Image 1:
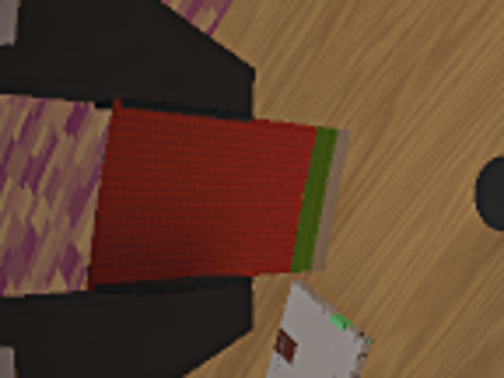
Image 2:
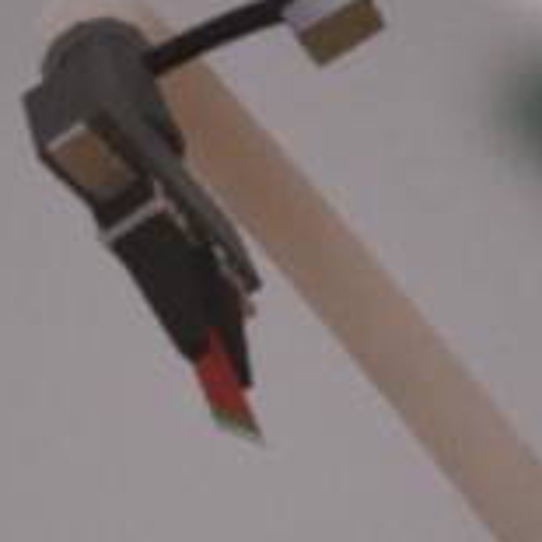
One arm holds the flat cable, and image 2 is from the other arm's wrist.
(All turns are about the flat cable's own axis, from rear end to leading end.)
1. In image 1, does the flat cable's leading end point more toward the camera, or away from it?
away
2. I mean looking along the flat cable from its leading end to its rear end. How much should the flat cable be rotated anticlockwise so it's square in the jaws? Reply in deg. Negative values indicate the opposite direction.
-14
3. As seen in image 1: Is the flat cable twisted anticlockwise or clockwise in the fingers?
clockwise
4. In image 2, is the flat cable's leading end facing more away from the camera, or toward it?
toward
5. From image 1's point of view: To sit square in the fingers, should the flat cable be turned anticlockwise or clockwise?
anticlockwise
